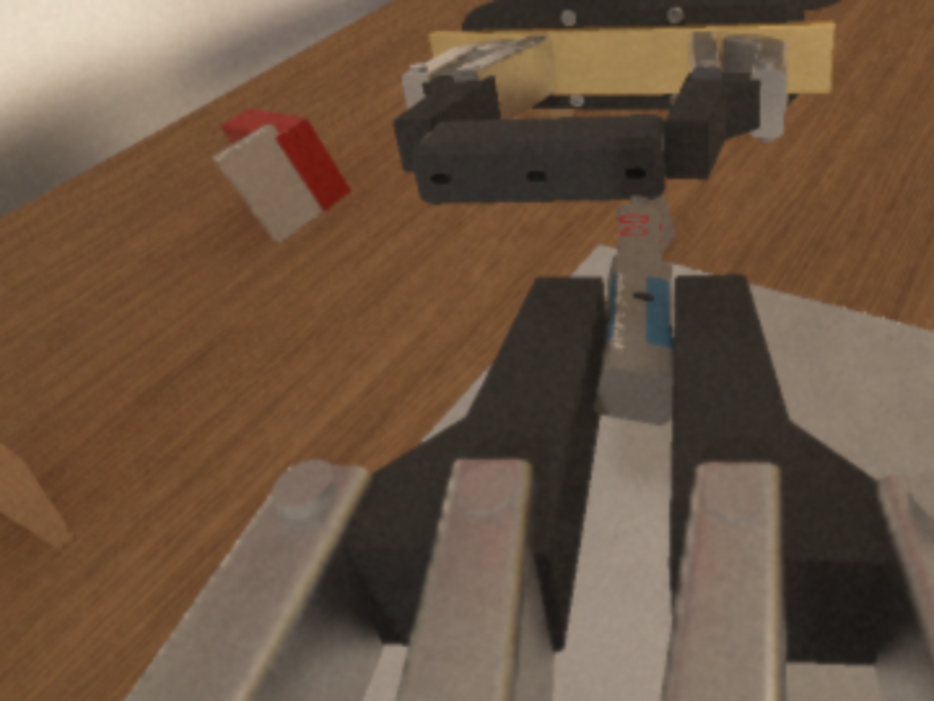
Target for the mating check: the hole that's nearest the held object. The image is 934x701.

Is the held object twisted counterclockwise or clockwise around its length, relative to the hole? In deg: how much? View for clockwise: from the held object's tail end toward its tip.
Can't tell exactly from this view: somewhere between 45.0° clockwise and 9.0° clockwise. I'd look again from closer, or from another side.
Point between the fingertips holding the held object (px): (641, 317)
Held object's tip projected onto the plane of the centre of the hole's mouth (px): (644, 173)
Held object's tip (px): (640, 201)

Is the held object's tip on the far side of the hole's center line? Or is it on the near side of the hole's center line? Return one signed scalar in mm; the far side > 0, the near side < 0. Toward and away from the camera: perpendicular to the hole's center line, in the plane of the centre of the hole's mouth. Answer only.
-0.3
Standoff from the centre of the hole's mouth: 12.7 mm
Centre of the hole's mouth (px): (635, 173)

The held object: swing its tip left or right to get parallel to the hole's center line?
Right

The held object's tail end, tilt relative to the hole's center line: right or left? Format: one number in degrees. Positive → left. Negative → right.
-3.0

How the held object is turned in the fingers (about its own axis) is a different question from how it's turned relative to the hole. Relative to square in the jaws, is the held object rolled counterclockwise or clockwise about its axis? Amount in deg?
Can't tell exactly from this view: somewhere between 35.0° clockwise and 1.0° counterclockwise. I'd look again from closer, or from another side.
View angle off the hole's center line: 23.1°
